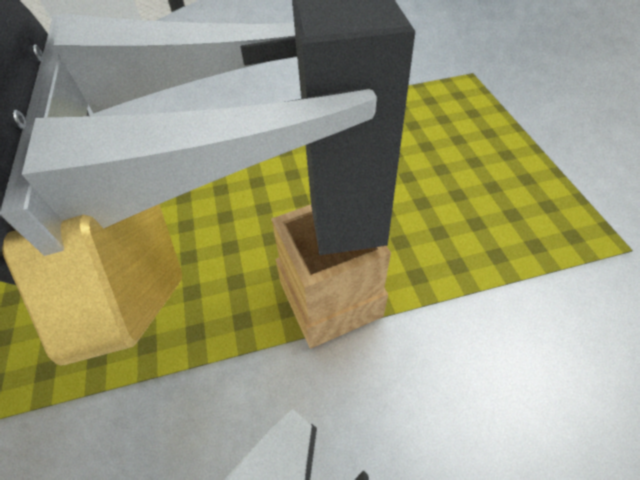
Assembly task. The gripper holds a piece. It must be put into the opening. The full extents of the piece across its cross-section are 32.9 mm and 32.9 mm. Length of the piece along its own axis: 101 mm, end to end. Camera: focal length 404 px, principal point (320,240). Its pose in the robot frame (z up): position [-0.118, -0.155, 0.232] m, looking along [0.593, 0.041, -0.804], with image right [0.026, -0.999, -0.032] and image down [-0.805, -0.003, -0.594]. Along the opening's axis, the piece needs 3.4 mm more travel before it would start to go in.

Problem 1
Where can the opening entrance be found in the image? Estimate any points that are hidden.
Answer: (328,235)

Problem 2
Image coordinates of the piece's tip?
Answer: (347,226)

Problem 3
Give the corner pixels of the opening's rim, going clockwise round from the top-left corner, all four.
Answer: (284,222), (344,200), (375,248), (310,273)

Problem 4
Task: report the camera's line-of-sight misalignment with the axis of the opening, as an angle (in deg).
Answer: 37

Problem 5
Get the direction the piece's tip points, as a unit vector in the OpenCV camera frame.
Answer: [0.05, 0.63, 0.77]

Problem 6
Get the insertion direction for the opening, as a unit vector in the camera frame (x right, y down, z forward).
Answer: [0.03, 0.59, 0.80]

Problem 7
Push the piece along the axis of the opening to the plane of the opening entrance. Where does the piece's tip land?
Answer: (347,230)

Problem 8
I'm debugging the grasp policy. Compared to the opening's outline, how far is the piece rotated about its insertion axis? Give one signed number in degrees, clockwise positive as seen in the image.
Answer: 16°

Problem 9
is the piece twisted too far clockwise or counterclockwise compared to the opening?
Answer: clockwise

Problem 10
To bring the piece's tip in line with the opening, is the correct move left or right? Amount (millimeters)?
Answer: 9.4 mm left

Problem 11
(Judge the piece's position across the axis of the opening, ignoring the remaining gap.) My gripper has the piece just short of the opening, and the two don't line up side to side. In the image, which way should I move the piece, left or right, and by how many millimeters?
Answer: Left, 9.4 mm

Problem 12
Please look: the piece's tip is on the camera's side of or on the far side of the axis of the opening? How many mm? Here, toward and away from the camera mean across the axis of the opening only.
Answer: 2.9 mm to the far side

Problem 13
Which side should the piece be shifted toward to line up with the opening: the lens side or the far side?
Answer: the lens side

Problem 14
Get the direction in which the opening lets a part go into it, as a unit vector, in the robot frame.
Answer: [0.00, 0.00, -1.00]

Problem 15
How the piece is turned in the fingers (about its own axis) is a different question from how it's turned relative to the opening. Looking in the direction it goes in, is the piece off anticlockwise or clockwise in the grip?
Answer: clockwise

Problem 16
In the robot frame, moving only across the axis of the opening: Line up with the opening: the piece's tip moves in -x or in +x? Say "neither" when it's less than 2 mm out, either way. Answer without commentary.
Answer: -x

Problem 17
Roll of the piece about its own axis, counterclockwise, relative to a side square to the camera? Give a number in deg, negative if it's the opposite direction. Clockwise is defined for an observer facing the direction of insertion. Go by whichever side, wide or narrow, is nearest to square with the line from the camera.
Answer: 11

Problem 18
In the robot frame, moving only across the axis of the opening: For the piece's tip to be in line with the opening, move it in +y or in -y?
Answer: +y

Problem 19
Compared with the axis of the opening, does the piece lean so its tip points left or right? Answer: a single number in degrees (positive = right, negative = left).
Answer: 1

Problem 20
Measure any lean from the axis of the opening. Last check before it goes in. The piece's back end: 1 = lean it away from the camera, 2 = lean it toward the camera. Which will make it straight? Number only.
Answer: 2
